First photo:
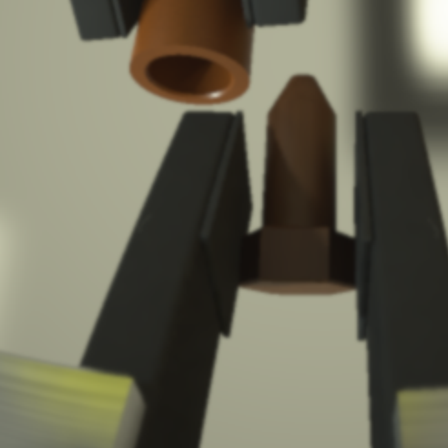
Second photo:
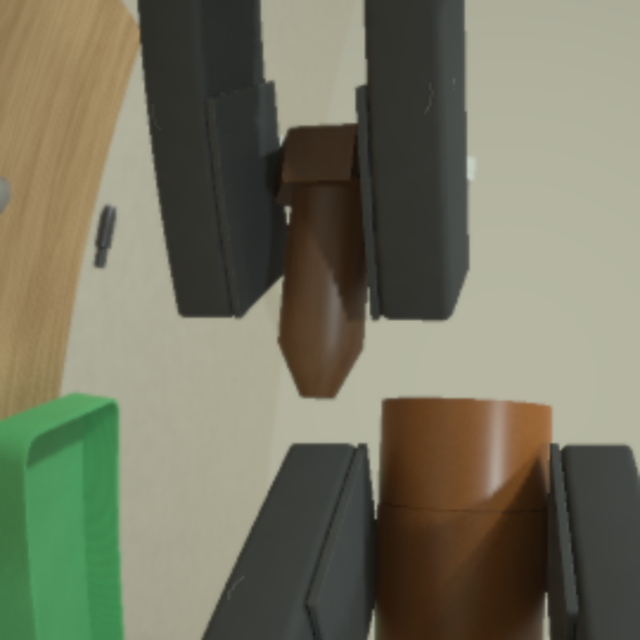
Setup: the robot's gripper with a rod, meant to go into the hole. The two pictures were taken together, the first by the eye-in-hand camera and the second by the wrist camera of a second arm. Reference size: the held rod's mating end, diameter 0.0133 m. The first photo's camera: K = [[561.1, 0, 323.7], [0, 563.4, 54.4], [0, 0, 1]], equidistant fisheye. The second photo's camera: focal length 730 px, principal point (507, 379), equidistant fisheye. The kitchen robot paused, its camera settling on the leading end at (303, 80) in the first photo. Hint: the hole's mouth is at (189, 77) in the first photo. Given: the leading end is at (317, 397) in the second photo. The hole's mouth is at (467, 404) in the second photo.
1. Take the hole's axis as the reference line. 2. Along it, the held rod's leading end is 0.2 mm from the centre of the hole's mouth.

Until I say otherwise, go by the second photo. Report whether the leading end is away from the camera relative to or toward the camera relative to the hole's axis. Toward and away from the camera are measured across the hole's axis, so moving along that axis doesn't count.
away
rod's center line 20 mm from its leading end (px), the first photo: (300, 177)
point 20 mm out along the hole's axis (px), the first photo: (176, 173)
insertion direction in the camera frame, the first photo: [0.01, -0.86, 0.51]
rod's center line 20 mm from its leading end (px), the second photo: (326, 268)
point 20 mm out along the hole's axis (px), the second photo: (473, 269)
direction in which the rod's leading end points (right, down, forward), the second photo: [-0.04, 0.99, -0.10]
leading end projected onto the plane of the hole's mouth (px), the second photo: (317, 398)
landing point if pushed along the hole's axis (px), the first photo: (303, 79)
